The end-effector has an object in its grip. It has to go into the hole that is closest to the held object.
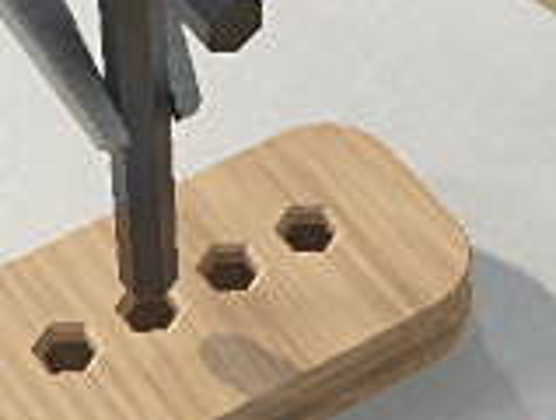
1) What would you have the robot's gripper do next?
It's lined up and straight, so push it straight in.
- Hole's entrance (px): (150, 307)
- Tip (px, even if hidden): (149, 281)
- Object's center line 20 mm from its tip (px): (142, 178)
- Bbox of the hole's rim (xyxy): [122, 286, 179, 328]
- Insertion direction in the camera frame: [0.00, 0.70, 0.72]
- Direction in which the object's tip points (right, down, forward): [0.00, 0.70, 0.72]
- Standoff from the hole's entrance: 5.4 mm
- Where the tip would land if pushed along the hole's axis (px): (150, 307)
